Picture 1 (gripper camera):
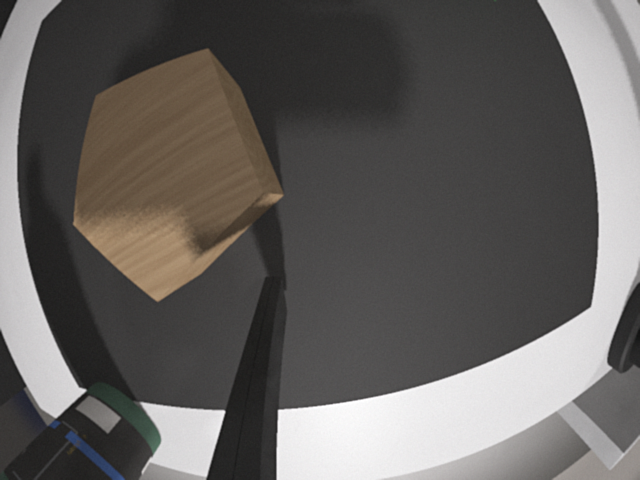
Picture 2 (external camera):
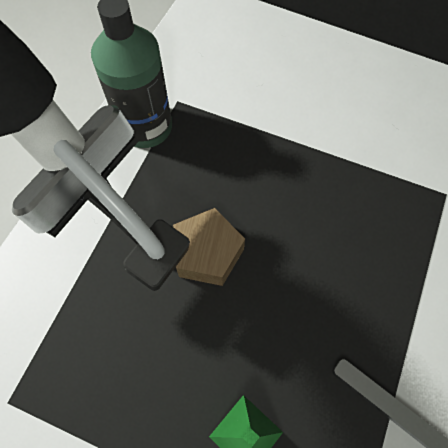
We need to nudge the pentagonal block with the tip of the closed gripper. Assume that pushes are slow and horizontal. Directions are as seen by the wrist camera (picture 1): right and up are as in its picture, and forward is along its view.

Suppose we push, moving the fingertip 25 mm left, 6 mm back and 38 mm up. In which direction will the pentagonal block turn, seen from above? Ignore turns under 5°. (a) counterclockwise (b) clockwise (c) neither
a
